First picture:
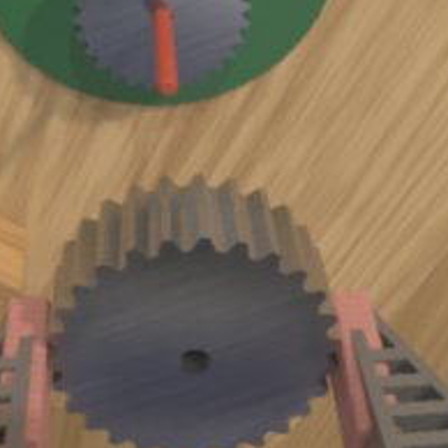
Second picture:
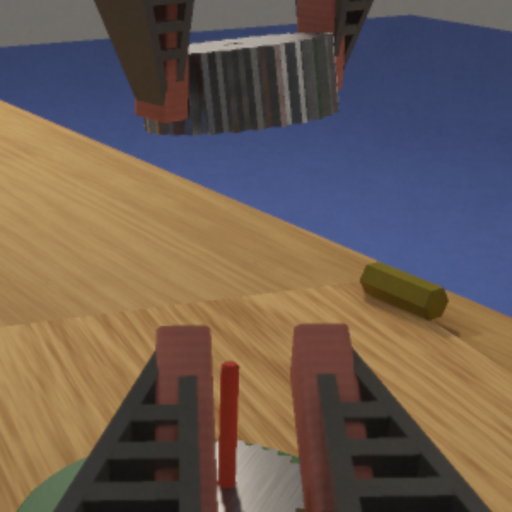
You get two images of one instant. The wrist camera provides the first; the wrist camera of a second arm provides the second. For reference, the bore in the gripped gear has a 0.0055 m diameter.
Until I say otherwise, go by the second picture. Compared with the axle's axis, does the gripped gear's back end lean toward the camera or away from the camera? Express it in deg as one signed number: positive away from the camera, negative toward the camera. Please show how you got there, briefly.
If it were straight, the gripped gear would be seen about 77° from end-on
It's seen about 83° from end-on
Its back end leans 83 - 77 = 6° away from the camera, so its leading end points toward the camera
So: 6
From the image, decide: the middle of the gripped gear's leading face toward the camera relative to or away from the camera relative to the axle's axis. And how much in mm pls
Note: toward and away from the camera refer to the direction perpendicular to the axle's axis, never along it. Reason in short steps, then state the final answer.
The second picture: leading end at (241, 119), axle at (230, 363)
The first picture: leading end at (190, 291), axle at (167, 88)
Let g be the gap along the axis, d the offset away from the second picture's camera, and s the offset to the right in the second picture
s ≈ 1.1 mm
In the second picture it looks 61.3 mm out along the axis: 0.91 g + 0.42 d = 61.3
In the first picture it looks 36.9 mm out along the axis: 0.55 g - 0.53 d + 0.65 s = 36.9
Solving: g = 66.9 mm, d = 1.1 mm
So: 1.1 mm away
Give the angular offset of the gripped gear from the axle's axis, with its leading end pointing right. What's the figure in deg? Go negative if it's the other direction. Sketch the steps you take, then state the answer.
Leading end at (241, 119)
10 mm back along its center line: (237, 80)
If it were straight, that would be at (243, 80)
The difference has a component of 5.2 px left
At about 3.99 px/mm, that's 5.2 / 3.99 = 1.3 mm
Its back end leans asin(1.3 / 10) = 7° that way, so its leading end points right
So: 7
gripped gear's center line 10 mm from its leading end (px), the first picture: (192, 326)
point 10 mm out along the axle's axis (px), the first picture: (168, 112)
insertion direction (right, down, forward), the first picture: [-0.01, -0.65, 0.76]
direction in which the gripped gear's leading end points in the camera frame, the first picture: [0.01, -0.52, 0.85]
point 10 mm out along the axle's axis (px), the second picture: (231, 329)
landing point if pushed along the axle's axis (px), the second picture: (234, 361)
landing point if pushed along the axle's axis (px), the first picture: (173, 88)
